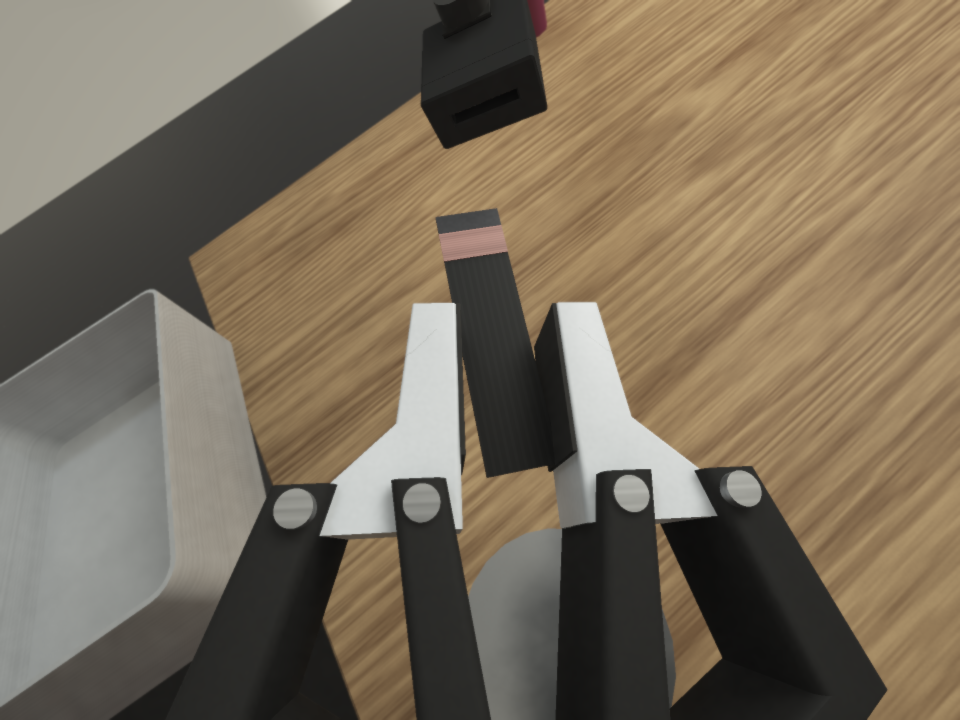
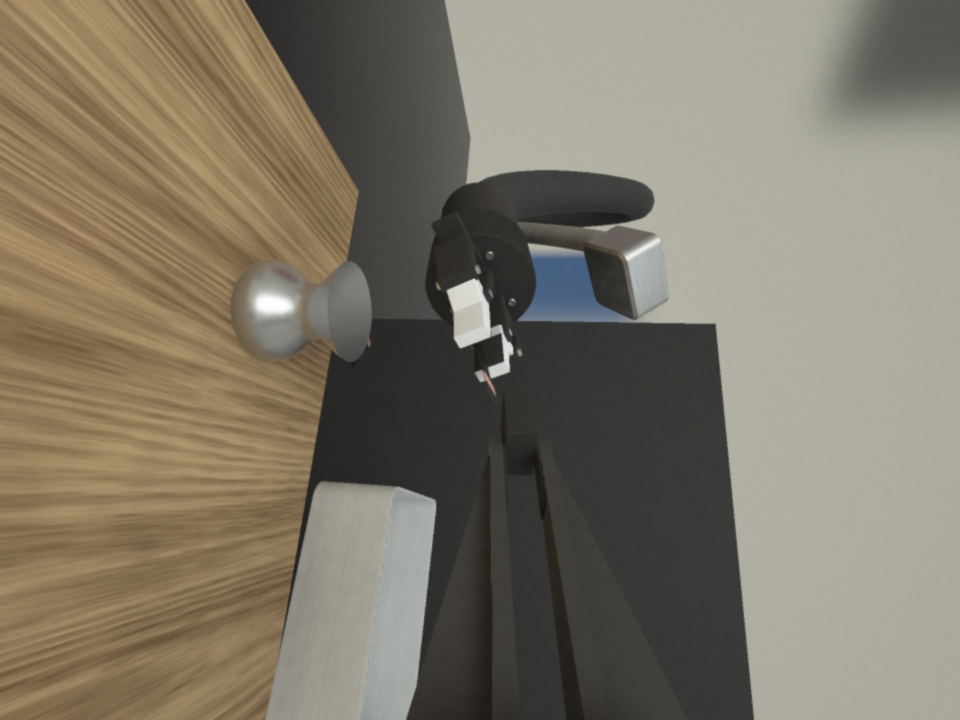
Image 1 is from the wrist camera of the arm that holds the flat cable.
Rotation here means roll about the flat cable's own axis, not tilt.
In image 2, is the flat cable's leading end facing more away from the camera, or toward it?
toward
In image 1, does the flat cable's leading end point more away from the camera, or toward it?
away
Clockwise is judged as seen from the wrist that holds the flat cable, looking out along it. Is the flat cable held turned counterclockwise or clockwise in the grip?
counterclockwise
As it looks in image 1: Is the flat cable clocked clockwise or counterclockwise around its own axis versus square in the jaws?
counterclockwise
